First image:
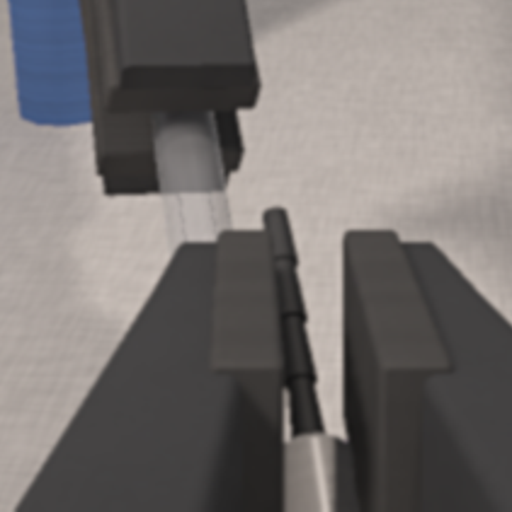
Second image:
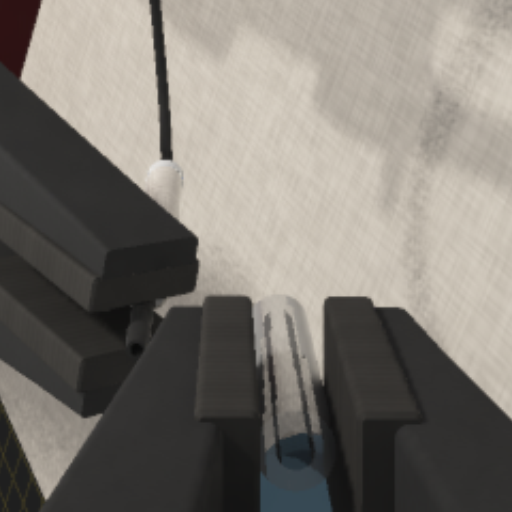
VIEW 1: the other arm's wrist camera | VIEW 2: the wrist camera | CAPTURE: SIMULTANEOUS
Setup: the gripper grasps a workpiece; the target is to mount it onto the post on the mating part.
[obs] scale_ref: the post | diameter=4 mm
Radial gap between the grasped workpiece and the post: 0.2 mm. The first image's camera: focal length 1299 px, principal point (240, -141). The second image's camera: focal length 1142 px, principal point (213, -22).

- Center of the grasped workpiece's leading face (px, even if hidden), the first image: (210, 303)
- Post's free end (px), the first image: (274, 214)
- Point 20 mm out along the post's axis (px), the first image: (255, 87)
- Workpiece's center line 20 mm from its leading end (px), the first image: (191, 177)
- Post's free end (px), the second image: (136, 349)
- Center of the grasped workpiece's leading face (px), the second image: (278, 323)
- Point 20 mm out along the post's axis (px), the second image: (126, 405)
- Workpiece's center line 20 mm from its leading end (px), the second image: (284, 368)
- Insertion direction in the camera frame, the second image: [0.00, -0.06, 1.00]
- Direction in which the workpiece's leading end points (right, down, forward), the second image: [0.01, -0.01, 1.00]
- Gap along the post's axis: 1.3 mm
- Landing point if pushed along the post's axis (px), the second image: (277, 320)
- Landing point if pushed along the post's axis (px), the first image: (211, 312)
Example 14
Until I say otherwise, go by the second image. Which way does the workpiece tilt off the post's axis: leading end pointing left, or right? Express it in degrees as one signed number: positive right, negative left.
1
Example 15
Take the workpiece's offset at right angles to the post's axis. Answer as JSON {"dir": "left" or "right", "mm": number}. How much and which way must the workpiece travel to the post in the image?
{"dir": "left", "mm": 21.9}
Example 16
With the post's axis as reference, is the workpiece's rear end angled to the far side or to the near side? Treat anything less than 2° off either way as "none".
Near side
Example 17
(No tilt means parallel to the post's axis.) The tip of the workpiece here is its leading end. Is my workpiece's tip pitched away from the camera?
Yes.
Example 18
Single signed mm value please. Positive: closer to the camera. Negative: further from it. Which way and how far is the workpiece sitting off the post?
4.8
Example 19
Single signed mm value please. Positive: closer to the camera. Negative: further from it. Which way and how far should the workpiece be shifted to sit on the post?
-4.8
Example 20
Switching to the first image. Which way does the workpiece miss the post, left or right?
left
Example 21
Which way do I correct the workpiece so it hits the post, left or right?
right
